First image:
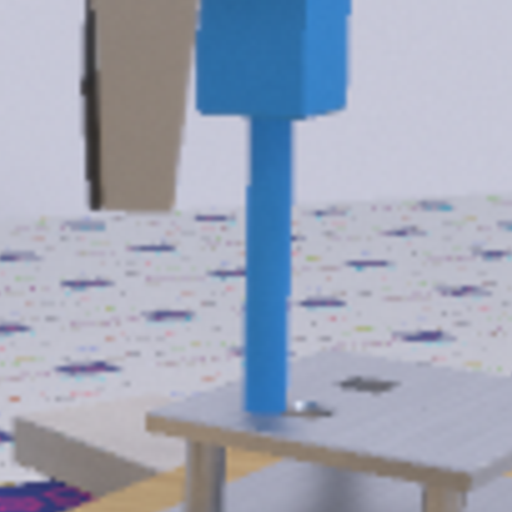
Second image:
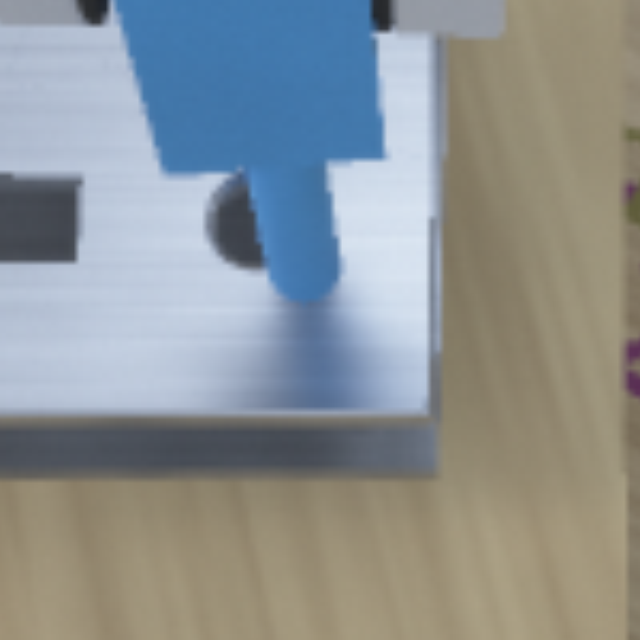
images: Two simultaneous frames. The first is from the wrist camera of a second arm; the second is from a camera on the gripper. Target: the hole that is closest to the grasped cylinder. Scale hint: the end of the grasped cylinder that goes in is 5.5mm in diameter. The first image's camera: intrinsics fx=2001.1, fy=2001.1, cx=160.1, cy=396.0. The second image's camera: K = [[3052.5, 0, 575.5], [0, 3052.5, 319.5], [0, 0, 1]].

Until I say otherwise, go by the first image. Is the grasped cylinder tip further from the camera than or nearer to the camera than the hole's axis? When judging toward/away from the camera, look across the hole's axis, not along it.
Nearer

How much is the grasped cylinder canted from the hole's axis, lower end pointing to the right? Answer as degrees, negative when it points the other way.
0.8

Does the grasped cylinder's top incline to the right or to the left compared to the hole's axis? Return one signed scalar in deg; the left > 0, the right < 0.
0.8

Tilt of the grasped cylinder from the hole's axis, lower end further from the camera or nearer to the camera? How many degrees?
0.1° further
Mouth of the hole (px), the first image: (305, 409)
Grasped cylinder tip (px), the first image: (264, 408)
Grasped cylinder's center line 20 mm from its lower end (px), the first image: (268, 247)
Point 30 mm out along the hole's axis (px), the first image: (316, 167)
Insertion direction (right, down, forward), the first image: [-0.03, 0.97, 0.24]
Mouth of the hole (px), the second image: (260, 218)
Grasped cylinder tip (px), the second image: (304, 267)
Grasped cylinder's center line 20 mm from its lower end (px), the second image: (286, 166)
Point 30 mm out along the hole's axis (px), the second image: (221, 49)
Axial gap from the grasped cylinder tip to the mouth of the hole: 0.2 mm
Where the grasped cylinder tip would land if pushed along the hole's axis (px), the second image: (304, 268)
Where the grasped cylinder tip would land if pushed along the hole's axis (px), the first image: (264, 410)

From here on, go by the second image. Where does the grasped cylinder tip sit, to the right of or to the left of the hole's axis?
Right

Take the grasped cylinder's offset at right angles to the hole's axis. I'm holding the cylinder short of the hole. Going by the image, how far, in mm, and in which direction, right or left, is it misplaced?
2.4 mm, right
